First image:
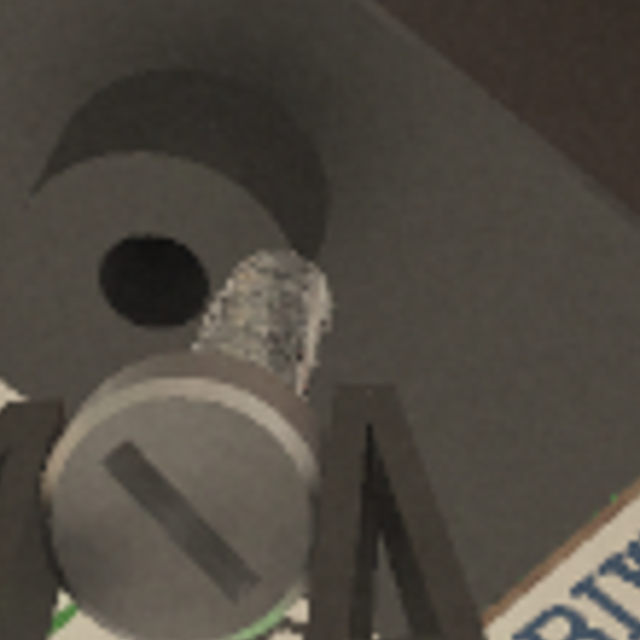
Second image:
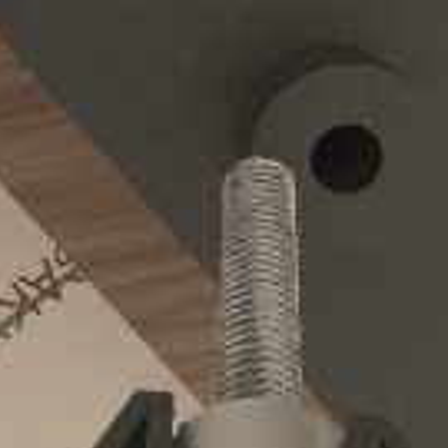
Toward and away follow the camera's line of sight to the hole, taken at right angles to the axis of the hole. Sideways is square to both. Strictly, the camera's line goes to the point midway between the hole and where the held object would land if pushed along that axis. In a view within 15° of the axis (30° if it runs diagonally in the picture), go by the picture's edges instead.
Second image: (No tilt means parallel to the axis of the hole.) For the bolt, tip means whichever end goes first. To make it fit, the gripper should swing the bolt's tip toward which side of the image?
Left
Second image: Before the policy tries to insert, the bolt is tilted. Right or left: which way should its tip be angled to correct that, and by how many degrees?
Left, 15 degrees
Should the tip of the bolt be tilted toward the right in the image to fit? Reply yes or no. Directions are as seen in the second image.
no
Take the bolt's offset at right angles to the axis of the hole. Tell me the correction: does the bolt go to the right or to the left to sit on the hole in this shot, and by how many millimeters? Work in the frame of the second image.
To the right, 10 millimeters
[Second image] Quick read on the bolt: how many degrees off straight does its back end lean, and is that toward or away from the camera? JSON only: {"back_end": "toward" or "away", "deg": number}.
{"back_end": "away", "deg": 11}
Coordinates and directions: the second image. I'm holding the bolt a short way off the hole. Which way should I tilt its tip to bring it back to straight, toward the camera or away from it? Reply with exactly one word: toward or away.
away
